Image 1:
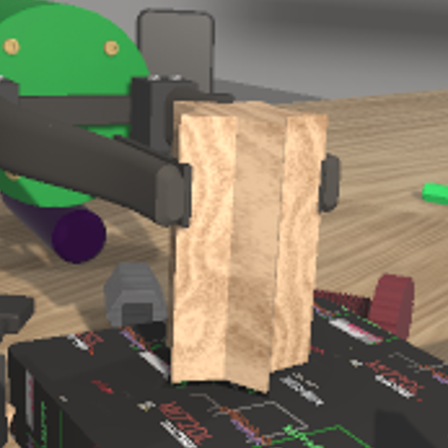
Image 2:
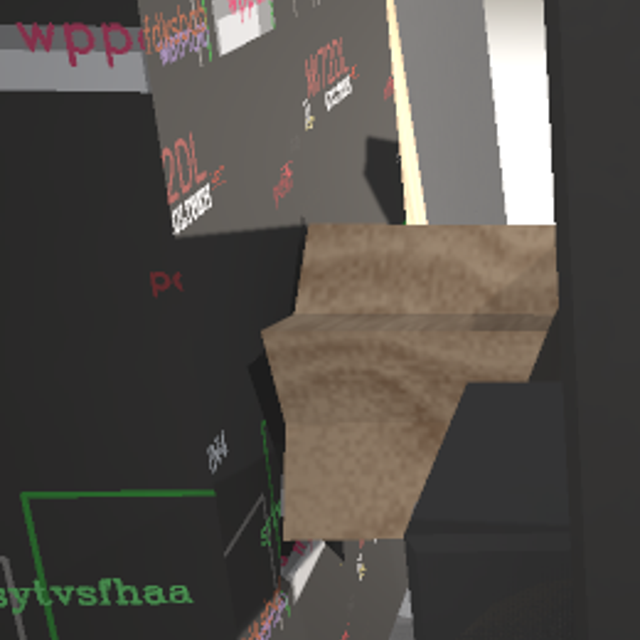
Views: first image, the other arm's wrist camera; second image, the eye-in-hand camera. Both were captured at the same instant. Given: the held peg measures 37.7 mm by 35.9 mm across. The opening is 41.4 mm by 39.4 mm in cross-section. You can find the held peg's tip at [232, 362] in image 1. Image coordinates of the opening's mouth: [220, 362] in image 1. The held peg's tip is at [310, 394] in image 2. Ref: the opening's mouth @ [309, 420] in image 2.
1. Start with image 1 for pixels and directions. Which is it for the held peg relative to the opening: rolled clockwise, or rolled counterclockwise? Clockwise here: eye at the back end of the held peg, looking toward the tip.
Clockwise
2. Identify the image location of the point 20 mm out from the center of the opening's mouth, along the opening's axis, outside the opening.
[224, 288]
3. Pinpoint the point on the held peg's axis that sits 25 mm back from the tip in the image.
[237, 269]
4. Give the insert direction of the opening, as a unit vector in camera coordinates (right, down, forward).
[-0.07, 0.95, 0.30]
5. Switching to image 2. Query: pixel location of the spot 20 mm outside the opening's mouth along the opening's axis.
[484, 419]
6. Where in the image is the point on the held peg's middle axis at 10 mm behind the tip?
[398, 394]
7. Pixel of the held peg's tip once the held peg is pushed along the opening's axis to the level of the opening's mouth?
[309, 394]
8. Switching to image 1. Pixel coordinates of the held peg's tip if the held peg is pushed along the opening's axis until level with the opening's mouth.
[232, 362]
